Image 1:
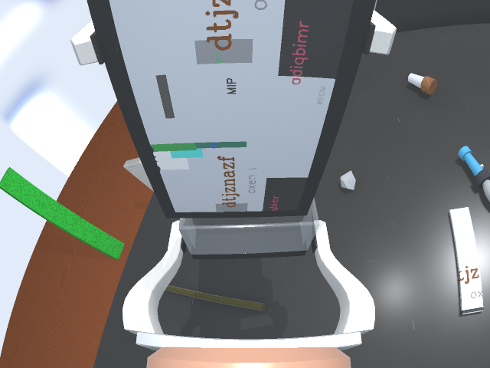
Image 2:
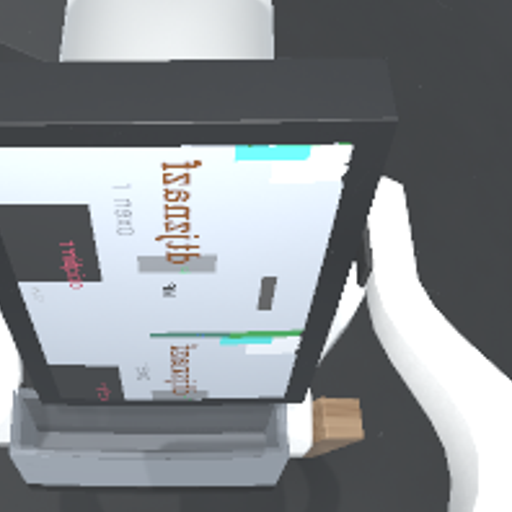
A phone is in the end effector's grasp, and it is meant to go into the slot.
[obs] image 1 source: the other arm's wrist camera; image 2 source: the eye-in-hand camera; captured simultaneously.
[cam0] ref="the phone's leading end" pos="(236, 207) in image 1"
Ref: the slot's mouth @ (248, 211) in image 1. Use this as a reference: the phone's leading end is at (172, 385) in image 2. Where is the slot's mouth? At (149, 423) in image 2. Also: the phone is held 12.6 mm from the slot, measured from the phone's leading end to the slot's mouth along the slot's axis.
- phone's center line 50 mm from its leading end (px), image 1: (233, 108)
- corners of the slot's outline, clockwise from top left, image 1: (186, 202), (310, 198), (314, 220), (183, 224)
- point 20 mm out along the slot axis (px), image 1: (248, 185)
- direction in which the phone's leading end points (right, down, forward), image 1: [-0.01, 0.59, 0.80]
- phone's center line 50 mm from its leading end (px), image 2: (168, 289)
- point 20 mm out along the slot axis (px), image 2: (147, 397)
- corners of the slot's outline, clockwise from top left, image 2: (22, 396), (276, 398), (279, 446), (19, 444)
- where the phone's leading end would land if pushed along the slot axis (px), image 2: (172, 402)
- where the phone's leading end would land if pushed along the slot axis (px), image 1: (237, 222)
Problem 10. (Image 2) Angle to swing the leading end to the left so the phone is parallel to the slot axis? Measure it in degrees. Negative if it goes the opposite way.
1.2
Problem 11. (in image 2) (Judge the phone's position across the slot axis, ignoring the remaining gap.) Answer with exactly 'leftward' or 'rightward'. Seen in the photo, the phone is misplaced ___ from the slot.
rightward
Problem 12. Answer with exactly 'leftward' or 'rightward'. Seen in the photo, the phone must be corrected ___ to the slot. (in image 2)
leftward
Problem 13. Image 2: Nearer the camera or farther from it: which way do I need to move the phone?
Nearer the camera.
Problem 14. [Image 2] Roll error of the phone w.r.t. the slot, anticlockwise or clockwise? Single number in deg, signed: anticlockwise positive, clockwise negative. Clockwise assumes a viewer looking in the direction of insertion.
0.0
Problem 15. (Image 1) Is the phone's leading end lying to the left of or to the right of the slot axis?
left
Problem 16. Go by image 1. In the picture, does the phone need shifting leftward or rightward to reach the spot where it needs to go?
It needs shifting rightward.
